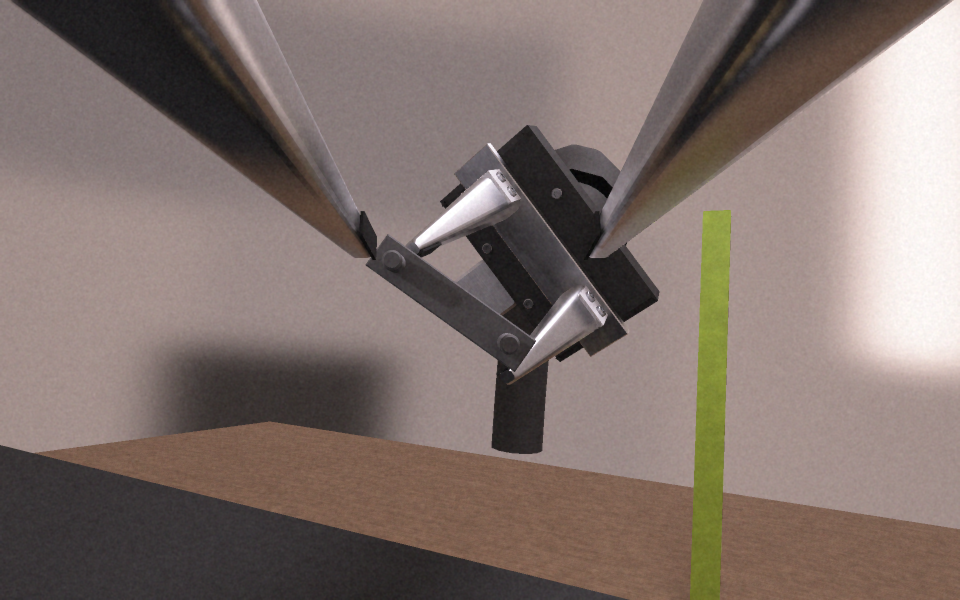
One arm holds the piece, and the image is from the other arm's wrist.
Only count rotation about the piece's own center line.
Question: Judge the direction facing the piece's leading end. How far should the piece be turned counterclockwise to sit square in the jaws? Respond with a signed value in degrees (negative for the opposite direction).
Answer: -17.6
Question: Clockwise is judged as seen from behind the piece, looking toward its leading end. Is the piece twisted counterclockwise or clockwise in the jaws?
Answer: Clockwise
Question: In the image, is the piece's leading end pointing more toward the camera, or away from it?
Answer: Toward
